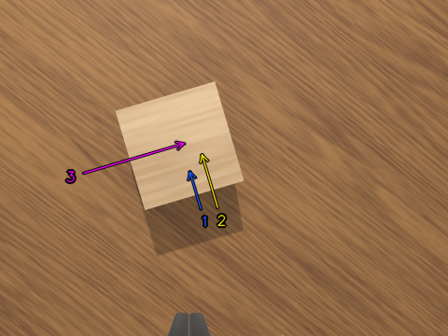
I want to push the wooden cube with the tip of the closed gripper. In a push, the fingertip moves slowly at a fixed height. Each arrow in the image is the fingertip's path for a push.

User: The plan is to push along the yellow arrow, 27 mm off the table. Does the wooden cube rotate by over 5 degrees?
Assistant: Yes
